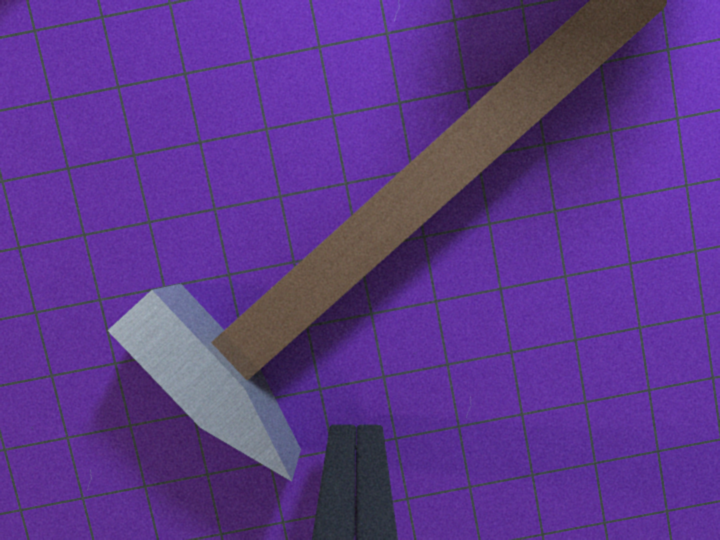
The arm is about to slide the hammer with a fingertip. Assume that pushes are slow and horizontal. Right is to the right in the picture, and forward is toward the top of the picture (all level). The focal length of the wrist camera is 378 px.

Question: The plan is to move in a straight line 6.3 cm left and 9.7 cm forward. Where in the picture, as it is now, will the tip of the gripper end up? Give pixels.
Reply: (197, 216)

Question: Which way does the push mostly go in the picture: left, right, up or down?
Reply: up

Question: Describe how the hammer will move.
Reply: It slides, and turns counterclockwise by about 60° (seen from above).
